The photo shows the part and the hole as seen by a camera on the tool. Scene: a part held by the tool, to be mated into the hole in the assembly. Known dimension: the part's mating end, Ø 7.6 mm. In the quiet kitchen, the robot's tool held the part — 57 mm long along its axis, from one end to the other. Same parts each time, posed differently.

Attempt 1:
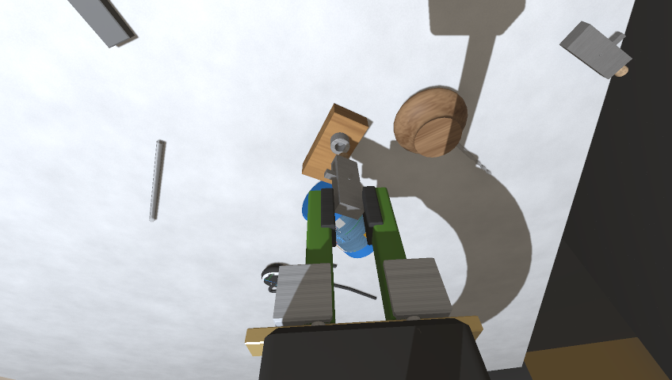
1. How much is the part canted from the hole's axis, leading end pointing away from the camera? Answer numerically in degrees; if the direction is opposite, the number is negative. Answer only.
3

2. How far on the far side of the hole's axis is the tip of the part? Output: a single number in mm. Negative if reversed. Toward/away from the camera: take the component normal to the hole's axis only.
-2.4

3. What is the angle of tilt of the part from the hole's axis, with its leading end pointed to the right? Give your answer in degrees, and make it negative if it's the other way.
-1

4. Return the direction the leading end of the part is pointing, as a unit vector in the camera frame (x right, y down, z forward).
[-0.04, -0.65, 0.76]

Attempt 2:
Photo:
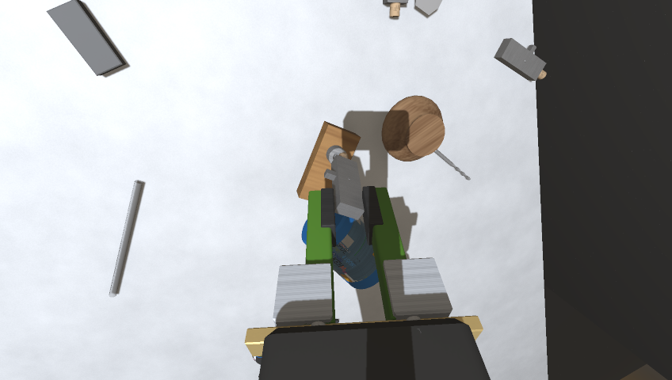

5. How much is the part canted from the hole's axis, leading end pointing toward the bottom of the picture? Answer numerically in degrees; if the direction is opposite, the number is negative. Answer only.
-16

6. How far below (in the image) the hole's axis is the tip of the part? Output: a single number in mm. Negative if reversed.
-5.9

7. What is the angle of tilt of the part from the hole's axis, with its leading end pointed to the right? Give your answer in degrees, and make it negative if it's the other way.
12

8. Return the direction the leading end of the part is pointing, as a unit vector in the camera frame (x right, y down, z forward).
[-0.04, -0.65, 0.76]

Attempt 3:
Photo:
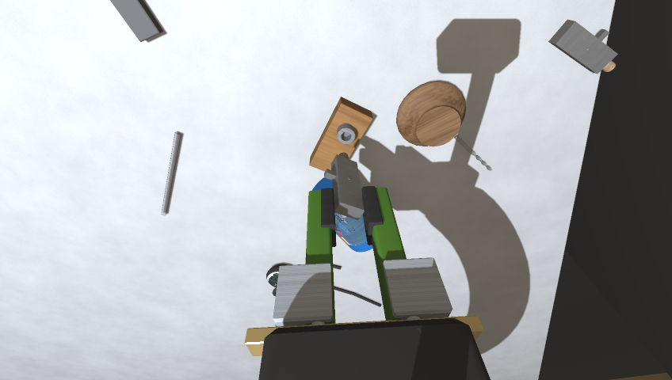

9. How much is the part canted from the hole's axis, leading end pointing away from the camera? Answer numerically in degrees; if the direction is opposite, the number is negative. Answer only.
-2

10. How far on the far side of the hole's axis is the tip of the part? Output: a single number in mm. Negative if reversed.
-1.6

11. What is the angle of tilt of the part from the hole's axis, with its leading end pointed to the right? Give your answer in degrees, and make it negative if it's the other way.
-2

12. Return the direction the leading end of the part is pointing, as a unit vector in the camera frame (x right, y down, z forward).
[-0.04, -0.65, 0.76]

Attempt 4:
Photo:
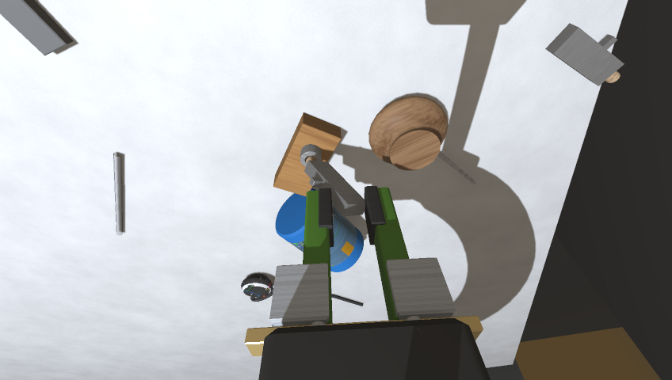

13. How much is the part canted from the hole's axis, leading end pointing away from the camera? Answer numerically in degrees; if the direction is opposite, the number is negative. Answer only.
5

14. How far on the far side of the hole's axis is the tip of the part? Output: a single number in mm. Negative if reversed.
-1.6

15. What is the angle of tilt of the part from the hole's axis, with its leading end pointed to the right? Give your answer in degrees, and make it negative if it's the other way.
-29

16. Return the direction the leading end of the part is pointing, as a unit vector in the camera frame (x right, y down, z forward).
[-0.52, -0.58, 0.63]

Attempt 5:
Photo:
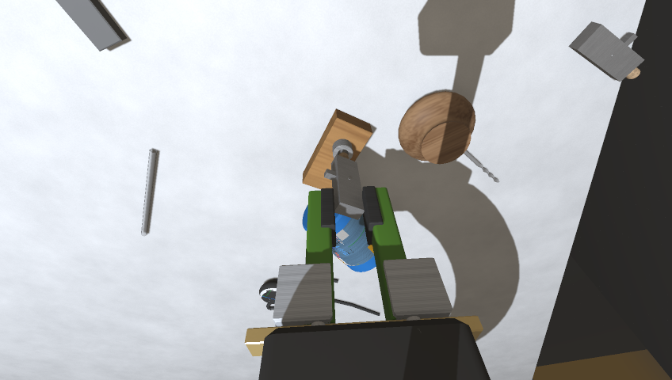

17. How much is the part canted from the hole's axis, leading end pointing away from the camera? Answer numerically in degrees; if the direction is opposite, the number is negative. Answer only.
0

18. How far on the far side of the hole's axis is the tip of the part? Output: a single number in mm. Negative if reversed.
0.0

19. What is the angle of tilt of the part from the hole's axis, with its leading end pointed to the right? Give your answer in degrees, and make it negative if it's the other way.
0

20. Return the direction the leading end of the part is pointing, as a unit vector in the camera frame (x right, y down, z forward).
[-0.04, -0.65, 0.76]

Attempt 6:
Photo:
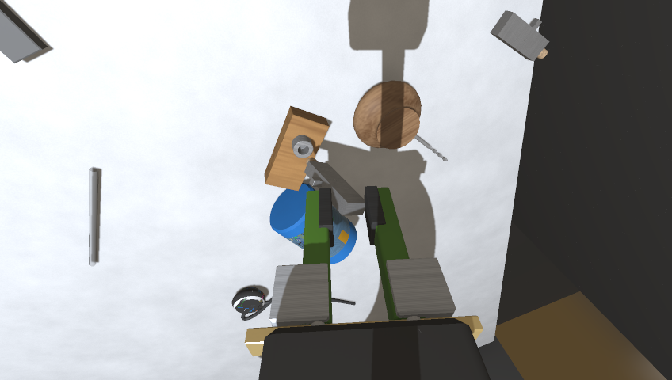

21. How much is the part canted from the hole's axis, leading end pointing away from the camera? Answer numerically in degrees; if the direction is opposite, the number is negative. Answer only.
-3

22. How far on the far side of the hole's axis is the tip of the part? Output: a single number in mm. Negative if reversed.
1.1

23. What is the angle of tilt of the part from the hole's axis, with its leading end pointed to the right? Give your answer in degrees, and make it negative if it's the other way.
-17

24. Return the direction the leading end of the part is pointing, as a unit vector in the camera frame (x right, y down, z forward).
[-0.52, -0.56, 0.64]

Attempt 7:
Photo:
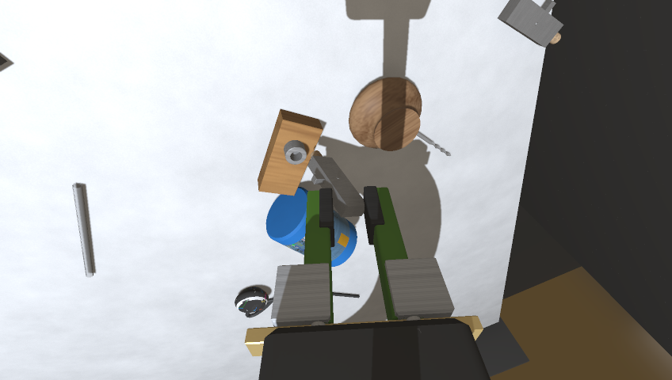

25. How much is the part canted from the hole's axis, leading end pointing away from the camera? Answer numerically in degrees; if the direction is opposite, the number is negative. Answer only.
-6

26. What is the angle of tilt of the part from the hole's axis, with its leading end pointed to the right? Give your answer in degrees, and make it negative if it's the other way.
-12

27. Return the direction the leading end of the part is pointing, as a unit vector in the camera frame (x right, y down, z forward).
[-0.46, -0.66, 0.59]

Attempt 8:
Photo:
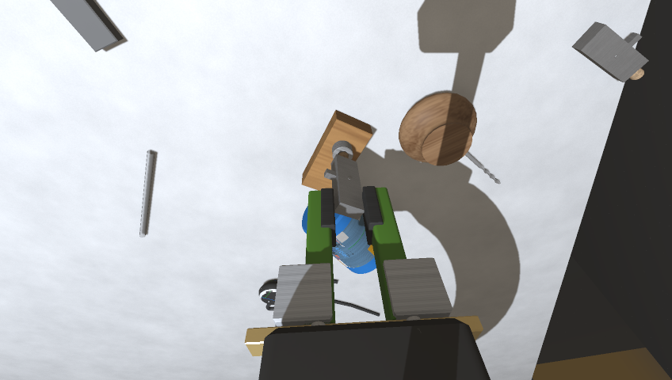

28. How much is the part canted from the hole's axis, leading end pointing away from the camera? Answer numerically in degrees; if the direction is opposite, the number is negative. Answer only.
0

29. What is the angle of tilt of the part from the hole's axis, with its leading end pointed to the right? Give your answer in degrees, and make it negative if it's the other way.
0

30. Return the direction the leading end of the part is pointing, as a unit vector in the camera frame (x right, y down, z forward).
[-0.05, -0.66, 0.75]
